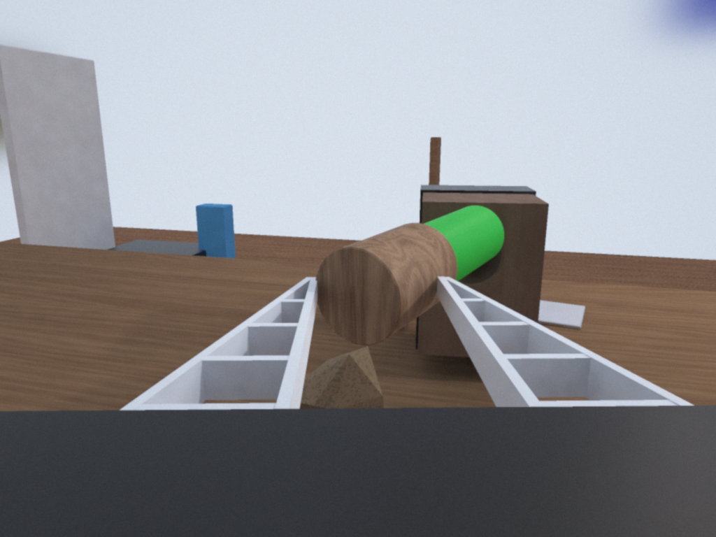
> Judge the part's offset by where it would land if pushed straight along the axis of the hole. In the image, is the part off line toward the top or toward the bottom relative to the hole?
Toward the top
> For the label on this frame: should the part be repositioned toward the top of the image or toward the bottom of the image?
Bottom
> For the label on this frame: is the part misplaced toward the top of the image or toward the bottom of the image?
Top
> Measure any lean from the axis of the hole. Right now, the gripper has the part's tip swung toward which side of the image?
Right
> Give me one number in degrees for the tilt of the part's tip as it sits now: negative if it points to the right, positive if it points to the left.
-25°
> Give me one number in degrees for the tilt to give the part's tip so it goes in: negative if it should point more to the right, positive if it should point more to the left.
+25°
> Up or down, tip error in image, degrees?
Up 2°
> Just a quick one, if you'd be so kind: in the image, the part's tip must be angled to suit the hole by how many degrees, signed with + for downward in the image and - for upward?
+2°
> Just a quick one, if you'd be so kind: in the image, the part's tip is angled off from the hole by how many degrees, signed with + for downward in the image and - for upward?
-2°
